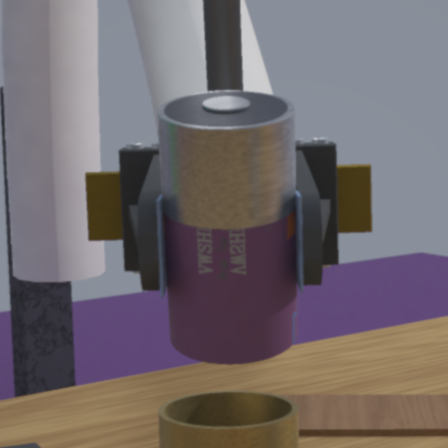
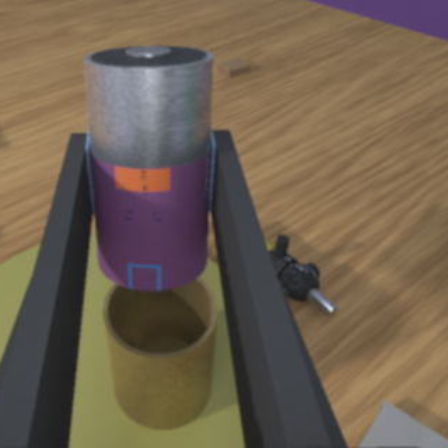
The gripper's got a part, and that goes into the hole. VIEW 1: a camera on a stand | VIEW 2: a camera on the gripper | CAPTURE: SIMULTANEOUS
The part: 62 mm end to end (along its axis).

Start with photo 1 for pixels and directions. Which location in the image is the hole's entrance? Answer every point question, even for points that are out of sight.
(228, 408)
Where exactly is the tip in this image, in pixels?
(233, 336)
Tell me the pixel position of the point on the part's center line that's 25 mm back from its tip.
(230, 246)
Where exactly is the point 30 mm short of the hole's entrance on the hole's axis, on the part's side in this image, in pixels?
(226, 296)
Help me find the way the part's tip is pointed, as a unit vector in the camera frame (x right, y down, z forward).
[0.01, 0.91, 0.40]
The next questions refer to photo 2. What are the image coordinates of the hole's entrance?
(159, 306)
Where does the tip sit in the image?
(152, 258)
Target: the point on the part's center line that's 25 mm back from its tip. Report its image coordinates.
(151, 183)
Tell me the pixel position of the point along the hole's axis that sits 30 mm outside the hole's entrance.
(157, 240)
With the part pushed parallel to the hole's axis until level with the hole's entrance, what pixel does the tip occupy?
(154, 301)
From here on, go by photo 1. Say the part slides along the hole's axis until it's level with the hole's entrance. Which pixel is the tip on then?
(235, 410)
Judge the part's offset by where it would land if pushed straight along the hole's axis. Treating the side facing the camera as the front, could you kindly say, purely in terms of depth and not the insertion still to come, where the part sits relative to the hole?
In front of it
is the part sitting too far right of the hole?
yes
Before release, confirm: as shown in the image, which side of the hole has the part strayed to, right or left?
Right
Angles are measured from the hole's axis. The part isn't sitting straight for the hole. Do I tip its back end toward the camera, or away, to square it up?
Away
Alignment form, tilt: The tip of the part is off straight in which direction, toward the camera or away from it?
The tip is off straight by 14° away from the camera.
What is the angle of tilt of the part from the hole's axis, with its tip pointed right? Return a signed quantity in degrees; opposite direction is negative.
1
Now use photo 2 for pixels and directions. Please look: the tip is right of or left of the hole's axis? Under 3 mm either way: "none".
none
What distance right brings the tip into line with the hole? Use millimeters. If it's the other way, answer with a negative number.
1.7
